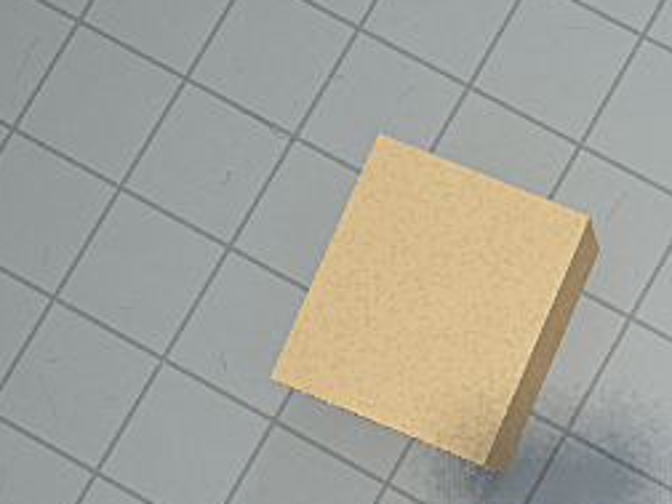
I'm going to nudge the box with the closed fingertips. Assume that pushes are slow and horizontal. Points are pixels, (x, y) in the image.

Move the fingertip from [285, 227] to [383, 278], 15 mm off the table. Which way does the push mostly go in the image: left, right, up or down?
right

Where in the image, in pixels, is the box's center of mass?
[443, 310]

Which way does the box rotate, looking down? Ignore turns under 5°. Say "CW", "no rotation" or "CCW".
no rotation
